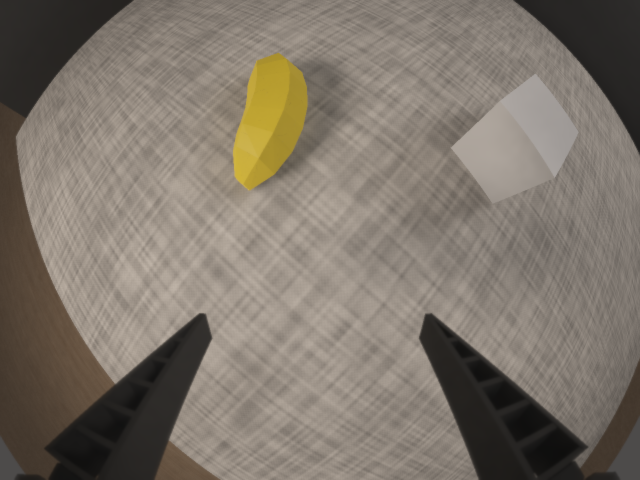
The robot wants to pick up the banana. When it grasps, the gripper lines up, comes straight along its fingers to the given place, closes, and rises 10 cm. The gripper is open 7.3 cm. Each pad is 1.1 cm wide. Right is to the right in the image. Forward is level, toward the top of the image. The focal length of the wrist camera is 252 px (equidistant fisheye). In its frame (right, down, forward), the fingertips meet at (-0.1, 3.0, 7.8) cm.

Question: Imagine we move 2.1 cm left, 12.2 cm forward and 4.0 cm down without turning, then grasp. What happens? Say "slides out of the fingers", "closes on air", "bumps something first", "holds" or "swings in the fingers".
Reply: holds

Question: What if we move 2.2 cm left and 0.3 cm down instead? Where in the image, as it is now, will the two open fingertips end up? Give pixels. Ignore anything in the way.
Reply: (163, 318) and (359, 328)

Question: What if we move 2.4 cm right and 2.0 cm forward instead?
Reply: (276, 269) and (477, 265)

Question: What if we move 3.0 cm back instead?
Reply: (216, 402) and (414, 402)

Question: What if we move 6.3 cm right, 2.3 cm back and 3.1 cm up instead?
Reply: (423, 436) and (584, 370)

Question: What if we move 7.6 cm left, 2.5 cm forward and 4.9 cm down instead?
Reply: (135, 255) and (240, 259)

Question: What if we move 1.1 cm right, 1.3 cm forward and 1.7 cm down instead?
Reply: (250, 286) and (429, 284)

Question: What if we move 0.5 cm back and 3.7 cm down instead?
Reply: (240, 320) and (390, 320)
